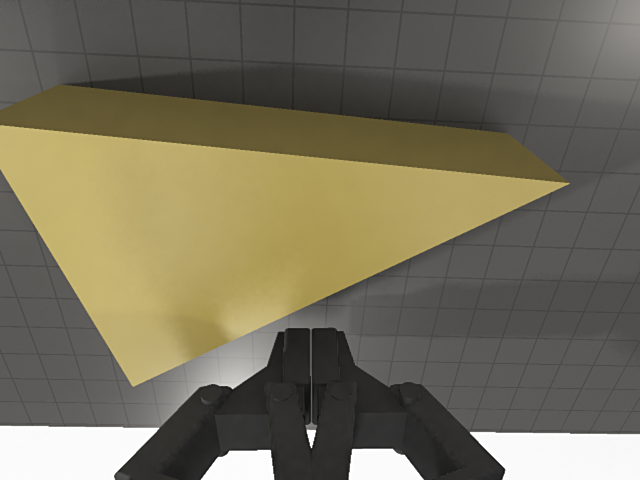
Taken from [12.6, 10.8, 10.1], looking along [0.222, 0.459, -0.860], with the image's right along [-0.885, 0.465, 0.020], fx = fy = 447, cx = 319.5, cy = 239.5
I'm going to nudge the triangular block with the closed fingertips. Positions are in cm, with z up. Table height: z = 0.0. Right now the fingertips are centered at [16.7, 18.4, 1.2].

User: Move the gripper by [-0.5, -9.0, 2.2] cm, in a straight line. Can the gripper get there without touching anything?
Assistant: No.

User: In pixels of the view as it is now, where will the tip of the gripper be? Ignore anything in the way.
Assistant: [20, 16]

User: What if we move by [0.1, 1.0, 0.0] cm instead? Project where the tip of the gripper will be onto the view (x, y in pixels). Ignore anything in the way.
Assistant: [324, 373]
